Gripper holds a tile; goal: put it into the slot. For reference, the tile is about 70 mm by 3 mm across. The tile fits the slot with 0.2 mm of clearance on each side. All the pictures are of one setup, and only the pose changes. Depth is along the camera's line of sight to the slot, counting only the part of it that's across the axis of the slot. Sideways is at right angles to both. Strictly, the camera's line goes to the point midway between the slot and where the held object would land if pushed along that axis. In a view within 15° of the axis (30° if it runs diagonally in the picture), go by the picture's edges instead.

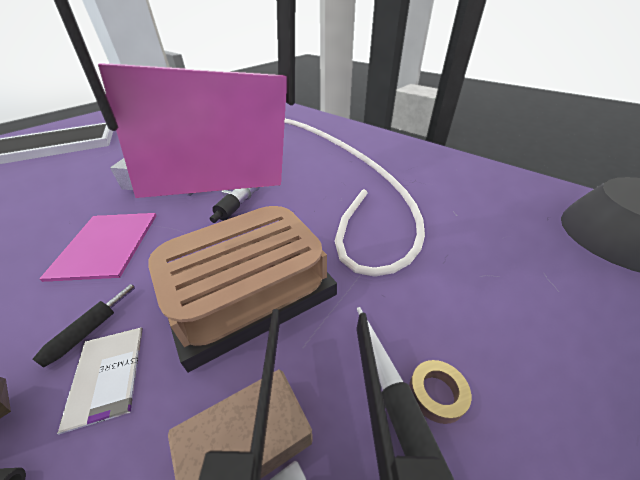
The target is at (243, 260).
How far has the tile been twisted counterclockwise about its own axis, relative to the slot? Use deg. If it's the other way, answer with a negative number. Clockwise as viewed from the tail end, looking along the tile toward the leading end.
-7.2
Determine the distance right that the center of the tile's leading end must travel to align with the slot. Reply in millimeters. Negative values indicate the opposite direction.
4.0
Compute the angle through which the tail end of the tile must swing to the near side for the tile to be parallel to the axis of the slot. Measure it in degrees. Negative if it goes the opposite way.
1.5
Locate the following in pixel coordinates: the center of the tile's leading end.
(214, 189)
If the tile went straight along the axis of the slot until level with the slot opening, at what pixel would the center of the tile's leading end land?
(229, 238)

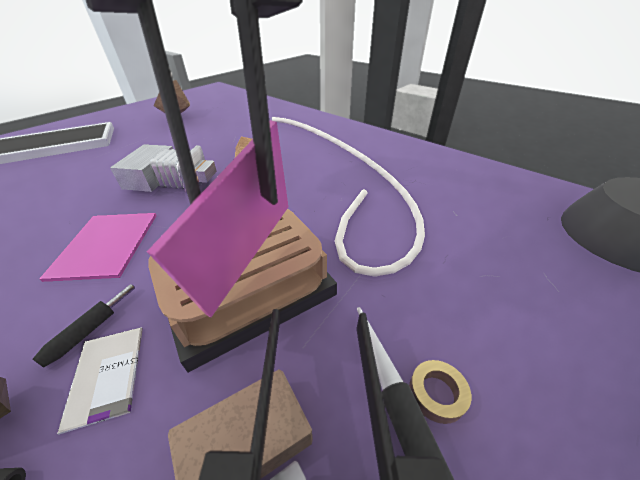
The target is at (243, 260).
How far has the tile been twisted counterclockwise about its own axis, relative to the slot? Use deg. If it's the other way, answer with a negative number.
31.9
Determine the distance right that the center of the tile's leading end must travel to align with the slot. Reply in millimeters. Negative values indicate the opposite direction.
-5.0
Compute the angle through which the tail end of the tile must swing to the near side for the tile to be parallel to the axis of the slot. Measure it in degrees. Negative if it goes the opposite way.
-13.6
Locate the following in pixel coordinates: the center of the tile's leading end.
(251, 254)
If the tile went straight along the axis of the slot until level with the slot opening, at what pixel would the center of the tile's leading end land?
(255, 268)

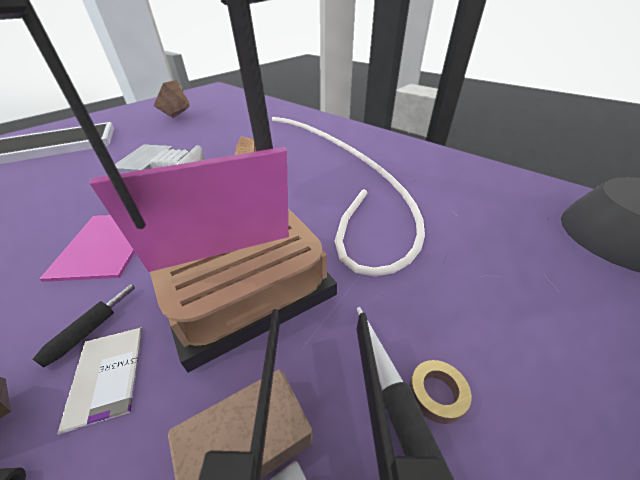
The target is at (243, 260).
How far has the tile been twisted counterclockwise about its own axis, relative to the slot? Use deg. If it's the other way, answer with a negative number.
-10.2
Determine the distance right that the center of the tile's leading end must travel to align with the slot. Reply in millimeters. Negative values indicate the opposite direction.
8.5
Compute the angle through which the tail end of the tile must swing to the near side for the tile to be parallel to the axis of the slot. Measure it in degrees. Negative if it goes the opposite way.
-8.5
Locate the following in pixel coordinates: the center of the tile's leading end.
(222, 251)
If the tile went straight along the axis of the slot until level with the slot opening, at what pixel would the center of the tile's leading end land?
(226, 263)

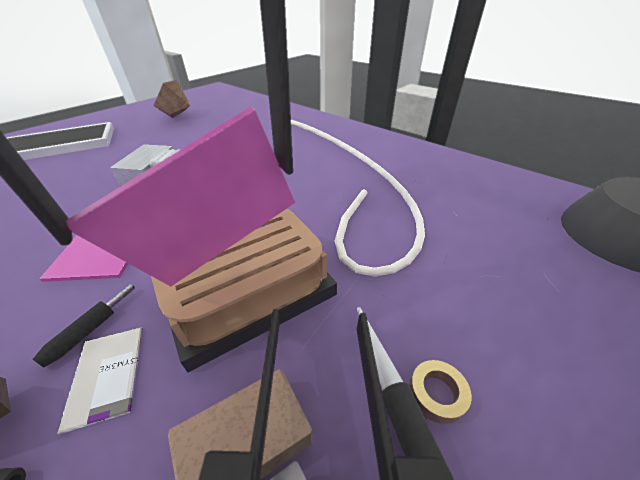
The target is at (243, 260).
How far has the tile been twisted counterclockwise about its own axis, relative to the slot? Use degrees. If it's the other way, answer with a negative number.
0.0
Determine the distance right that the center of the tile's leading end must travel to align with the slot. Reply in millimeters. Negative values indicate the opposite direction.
1.9
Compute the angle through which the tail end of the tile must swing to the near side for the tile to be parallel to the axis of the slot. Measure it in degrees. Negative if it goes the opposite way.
-14.1
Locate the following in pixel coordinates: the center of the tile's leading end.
(233, 241)
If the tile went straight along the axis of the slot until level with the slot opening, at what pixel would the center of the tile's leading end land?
(241, 268)

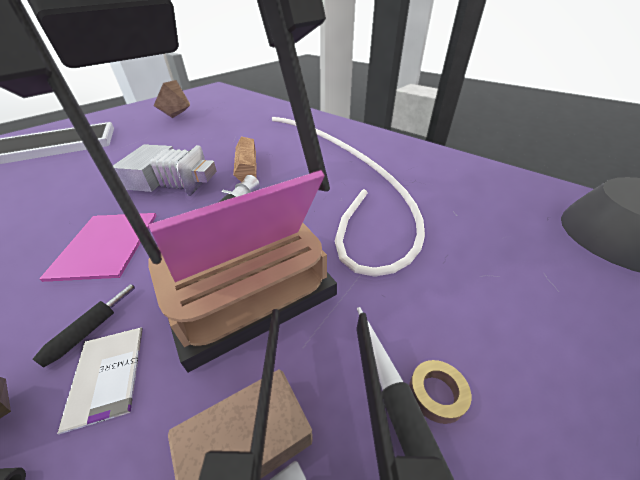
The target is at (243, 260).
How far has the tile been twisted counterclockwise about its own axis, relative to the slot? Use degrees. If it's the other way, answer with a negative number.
2.5
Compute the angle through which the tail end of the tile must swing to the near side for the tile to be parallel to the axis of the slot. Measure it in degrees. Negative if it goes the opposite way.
-25.7
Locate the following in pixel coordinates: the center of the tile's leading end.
(241, 252)
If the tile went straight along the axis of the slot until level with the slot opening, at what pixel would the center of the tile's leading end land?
(242, 257)

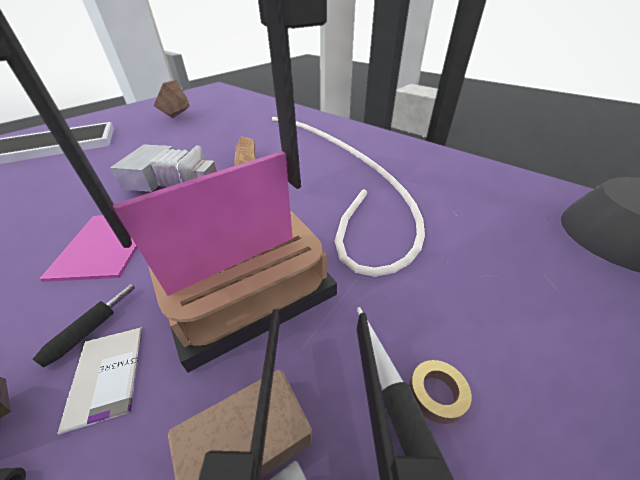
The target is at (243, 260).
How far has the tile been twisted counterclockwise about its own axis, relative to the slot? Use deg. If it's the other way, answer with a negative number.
2.7
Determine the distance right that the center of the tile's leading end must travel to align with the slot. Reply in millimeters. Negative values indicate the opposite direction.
4.5
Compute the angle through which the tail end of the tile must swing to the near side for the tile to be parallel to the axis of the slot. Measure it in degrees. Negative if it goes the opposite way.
-2.6
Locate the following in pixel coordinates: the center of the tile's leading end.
(234, 263)
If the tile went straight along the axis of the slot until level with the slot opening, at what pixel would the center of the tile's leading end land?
(234, 263)

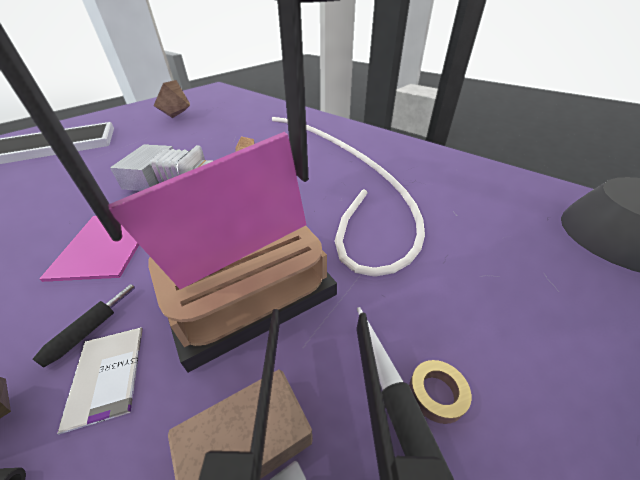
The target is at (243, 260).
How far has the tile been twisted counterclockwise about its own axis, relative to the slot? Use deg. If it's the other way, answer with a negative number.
-1.6
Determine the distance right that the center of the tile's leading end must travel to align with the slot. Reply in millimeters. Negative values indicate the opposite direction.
-2.3
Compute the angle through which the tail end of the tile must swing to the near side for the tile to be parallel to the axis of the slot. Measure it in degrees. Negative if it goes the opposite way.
-5.3
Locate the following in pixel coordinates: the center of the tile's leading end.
(246, 253)
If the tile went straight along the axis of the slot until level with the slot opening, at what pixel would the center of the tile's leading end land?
(248, 264)

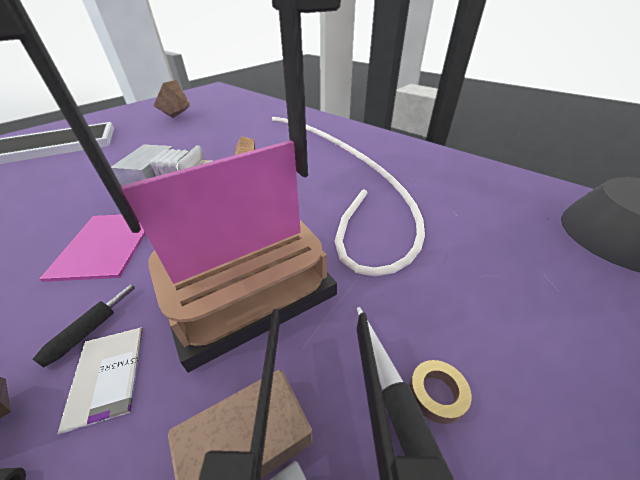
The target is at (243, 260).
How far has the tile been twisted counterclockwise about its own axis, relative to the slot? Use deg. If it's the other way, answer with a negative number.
0.0
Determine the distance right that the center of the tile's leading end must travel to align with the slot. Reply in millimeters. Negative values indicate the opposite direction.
0.0
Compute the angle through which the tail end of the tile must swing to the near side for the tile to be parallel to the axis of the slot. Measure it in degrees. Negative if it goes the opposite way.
0.0
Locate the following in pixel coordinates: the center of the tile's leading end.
(241, 254)
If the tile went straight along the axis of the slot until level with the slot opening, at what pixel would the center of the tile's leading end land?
(243, 260)
